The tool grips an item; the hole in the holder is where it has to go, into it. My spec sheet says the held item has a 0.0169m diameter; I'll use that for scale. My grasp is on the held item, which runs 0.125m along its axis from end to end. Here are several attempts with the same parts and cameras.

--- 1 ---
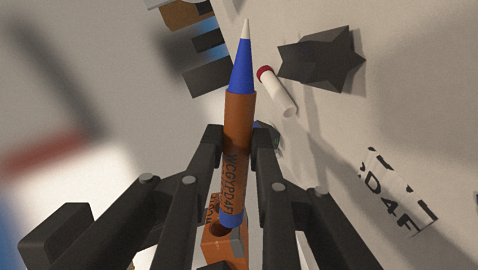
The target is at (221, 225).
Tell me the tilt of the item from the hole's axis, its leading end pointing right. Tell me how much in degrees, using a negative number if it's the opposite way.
-15
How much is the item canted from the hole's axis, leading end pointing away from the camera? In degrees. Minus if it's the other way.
4
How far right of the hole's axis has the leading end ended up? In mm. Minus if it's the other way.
7.6
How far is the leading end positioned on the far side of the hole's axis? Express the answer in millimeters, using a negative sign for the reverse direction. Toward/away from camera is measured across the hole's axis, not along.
-10.2
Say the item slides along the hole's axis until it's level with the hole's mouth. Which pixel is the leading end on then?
(234, 232)

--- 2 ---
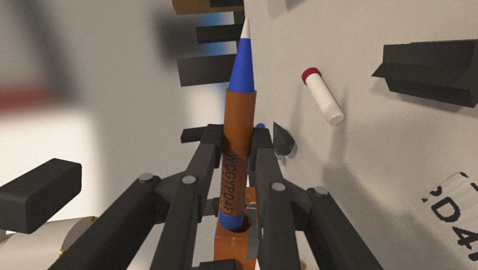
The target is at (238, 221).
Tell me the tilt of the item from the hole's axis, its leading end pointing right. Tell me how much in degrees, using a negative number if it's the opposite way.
0
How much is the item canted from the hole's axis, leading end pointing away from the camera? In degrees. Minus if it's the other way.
-1
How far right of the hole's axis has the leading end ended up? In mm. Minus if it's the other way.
-5.2
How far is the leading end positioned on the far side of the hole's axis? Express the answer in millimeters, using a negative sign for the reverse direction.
-0.8
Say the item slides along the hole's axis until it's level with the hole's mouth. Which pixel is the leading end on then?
(230, 221)

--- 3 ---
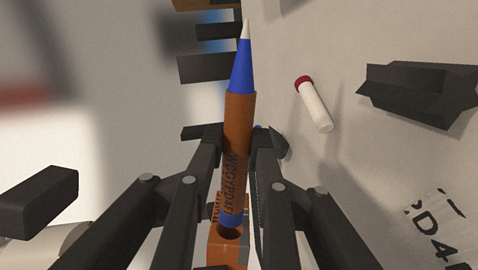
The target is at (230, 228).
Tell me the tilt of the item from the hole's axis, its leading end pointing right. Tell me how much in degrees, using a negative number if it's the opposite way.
0
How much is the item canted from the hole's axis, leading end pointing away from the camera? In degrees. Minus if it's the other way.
0
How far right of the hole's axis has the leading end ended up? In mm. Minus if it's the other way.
0.0
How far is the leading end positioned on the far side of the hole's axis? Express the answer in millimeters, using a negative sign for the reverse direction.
0.0
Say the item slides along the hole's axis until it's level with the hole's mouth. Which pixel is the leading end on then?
(230, 228)

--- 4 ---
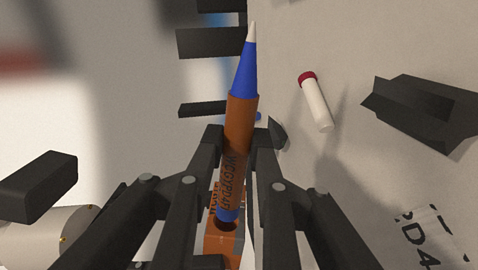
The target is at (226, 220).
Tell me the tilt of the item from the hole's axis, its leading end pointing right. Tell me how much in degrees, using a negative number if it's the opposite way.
0
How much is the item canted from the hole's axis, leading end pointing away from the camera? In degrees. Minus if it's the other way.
0
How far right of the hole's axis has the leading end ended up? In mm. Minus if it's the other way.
-0.4
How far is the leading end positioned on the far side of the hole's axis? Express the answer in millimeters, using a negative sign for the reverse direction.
-0.3
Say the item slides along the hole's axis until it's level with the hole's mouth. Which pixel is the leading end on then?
(226, 220)

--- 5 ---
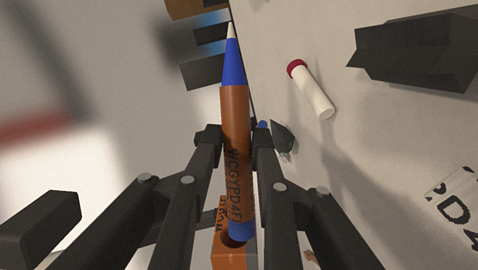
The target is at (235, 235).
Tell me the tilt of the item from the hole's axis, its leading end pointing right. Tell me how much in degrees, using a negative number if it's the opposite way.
-2
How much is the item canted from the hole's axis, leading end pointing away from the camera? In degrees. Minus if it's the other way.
-15
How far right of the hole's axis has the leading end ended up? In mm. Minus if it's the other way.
4.5
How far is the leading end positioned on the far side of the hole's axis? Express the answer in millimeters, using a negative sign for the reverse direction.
-5.2
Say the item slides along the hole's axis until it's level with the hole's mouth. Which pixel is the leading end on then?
(242, 240)

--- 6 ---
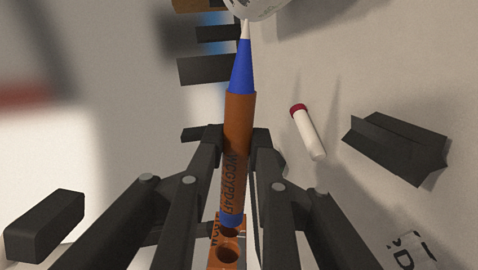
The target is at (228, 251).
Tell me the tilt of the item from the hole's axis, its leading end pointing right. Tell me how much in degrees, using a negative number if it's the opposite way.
0
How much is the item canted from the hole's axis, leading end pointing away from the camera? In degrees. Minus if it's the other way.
0
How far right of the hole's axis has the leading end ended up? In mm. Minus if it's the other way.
0.1
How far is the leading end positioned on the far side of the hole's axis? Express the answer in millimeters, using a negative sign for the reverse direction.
0.1
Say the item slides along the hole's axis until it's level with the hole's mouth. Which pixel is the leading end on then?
(228, 251)
